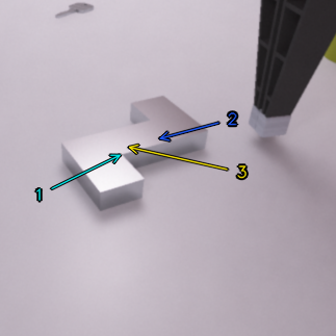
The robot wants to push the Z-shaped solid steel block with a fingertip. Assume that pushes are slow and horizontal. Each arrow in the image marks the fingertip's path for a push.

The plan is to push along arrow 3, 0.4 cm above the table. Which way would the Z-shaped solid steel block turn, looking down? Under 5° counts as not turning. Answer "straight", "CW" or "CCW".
CCW
